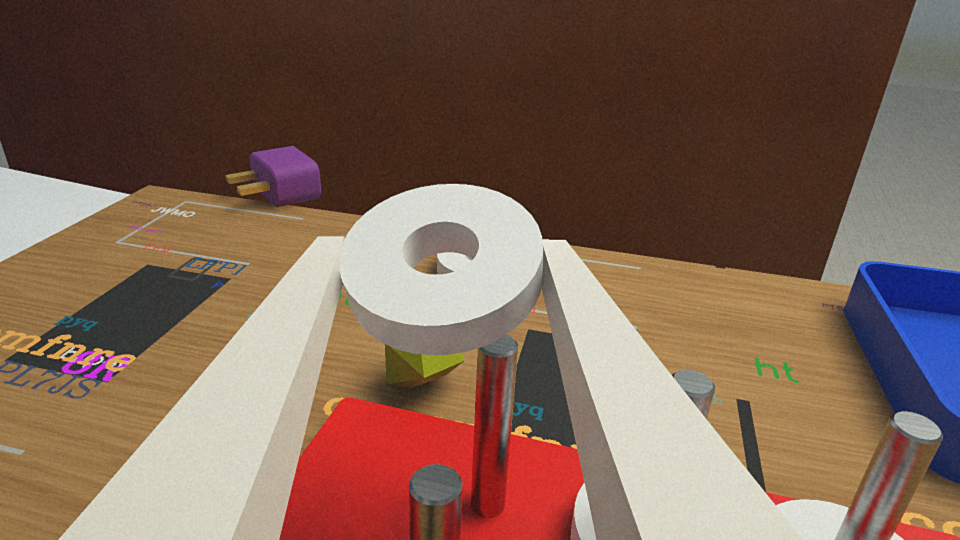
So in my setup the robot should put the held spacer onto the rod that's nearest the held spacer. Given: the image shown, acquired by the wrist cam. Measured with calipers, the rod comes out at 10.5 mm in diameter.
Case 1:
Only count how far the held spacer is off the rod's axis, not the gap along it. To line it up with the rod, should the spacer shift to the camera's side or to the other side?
the other side
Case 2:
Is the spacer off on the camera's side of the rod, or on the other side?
the camera's side
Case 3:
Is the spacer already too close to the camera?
Yes
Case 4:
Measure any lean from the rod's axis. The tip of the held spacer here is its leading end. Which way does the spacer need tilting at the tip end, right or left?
Left
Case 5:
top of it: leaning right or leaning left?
left
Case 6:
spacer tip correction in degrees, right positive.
-5.9
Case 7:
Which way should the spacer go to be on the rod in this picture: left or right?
right
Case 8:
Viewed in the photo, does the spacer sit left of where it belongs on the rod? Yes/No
Yes
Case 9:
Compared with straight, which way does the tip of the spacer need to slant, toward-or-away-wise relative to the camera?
Toward the camera
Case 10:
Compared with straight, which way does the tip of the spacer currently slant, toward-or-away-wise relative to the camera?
Away from the camera
